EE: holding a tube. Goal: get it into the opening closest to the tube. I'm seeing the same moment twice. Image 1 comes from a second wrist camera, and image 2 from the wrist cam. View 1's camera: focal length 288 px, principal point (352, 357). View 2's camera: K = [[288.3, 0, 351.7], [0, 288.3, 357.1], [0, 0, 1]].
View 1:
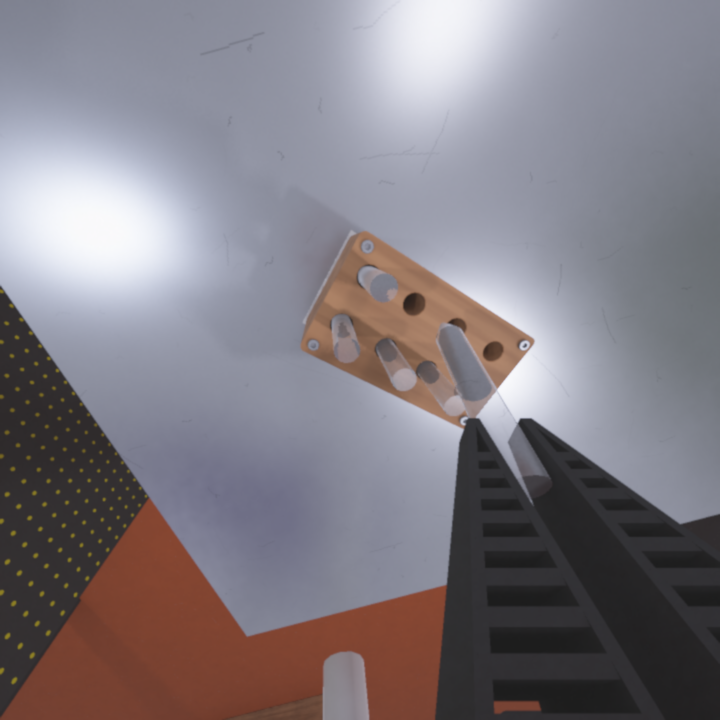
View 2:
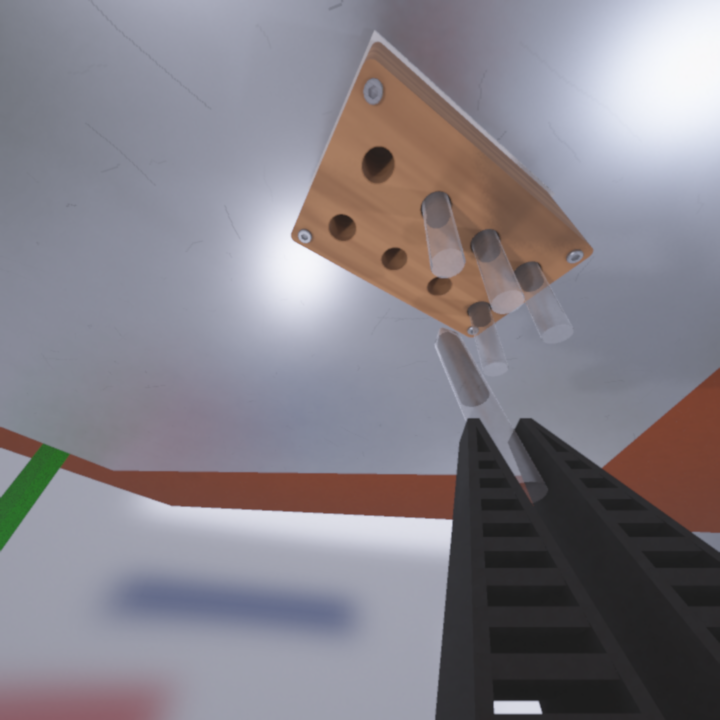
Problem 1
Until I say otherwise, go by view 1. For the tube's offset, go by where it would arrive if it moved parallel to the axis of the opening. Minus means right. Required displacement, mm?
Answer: 2.6 mm
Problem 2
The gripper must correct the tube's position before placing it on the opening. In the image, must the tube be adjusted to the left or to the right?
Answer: To the left
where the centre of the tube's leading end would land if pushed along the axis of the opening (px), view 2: (435, 282)
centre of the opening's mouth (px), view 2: (439, 286)
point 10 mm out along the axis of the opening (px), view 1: (420, 308)
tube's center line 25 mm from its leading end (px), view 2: (461, 370)
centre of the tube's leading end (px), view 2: (442, 330)
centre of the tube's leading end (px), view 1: (443, 325)
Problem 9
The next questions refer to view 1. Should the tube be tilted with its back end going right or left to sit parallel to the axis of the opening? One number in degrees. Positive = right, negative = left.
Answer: 5
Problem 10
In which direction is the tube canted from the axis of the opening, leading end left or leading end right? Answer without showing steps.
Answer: right
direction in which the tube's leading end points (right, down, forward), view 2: [0.00, -0.59, 0.81]
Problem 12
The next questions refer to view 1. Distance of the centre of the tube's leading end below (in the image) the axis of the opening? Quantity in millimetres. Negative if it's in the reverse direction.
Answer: 2.3
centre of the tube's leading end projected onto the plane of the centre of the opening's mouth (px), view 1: (419, 309)
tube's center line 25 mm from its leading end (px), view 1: (463, 365)
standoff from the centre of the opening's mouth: 30.3 mm
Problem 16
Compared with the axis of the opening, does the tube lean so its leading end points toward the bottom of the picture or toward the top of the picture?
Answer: up
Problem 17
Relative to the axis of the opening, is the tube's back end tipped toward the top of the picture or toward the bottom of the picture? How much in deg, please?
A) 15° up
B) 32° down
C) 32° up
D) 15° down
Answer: D
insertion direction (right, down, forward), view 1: [-0.09, -0.36, 0.93]
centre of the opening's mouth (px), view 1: (414, 304)
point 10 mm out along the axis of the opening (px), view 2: (441, 301)
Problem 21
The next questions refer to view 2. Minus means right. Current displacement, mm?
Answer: 1.6 mm
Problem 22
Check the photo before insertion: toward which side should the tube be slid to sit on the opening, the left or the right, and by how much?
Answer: The right, 1.6 mm
